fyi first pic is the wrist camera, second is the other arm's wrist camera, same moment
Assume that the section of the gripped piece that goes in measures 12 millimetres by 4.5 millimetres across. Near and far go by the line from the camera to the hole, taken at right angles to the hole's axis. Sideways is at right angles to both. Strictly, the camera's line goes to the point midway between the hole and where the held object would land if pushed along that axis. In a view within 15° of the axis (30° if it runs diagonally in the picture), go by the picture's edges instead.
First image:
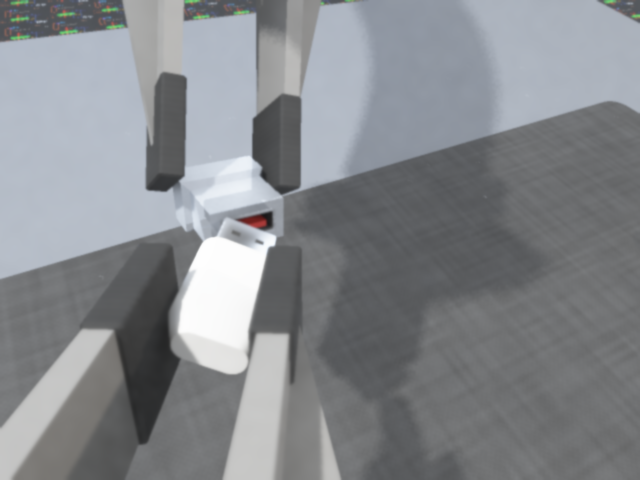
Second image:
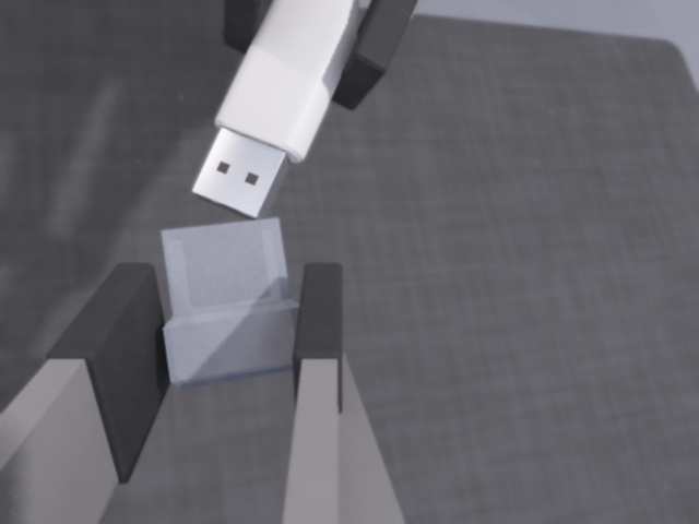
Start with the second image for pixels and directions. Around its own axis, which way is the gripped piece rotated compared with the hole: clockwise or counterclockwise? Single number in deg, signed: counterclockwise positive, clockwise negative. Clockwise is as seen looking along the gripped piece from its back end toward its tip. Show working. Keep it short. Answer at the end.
Across its tip, its midline runs from (196, 196) to (259, 221)
Matched to the hole, that would run from (193, 192) to (260, 224)
So it's rolled about 22° clockwise
=> -22

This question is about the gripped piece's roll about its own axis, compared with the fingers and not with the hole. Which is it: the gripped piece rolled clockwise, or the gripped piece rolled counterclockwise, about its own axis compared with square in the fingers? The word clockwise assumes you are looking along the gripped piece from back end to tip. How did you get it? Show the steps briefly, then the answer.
Across its tip, its midline runs from (196, 196) to (259, 221)
Square in the fingers, that would run from (193, 192) to (260, 224)
So it's rolled about 22° clockwise
=> Clockwise

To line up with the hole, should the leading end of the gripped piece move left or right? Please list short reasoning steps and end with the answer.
Tip at (227, 208), hole at (220, 229)
Gap along the axis ≈ 3.4 mm
Pushed straight in, it lands at (230, 228)
Its miss has a component of 9.7 px right
Scale that way ≈ 6.22 px/mm
Offset = 9.7 / 6.22 = 1.6 mm
=> Left

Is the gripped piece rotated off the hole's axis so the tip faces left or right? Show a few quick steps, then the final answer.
Tip at (227, 208)
30 mm back along its center line: (301, 49)
If it were straight, that would be at (202, 33)
The difference has a component of 95.1 px right
At about 5.96 px/mm, that's 95.1 / 5.96 = 16.0 mm
Its back end leans asin(16.0 / 30) = 32° that way, so its tip points left
=> Left
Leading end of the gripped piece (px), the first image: (248, 234)
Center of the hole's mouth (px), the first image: (248, 225)
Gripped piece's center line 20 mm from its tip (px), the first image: (233, 281)
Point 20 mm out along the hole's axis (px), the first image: (289, 270)
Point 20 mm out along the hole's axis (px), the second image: (203, 111)
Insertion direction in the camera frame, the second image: [0.15, 0.99, -0.06]
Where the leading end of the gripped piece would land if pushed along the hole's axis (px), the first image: (242, 227)

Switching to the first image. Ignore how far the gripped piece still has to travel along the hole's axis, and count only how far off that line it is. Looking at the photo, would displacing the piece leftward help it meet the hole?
No

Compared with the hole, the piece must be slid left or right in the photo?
Right
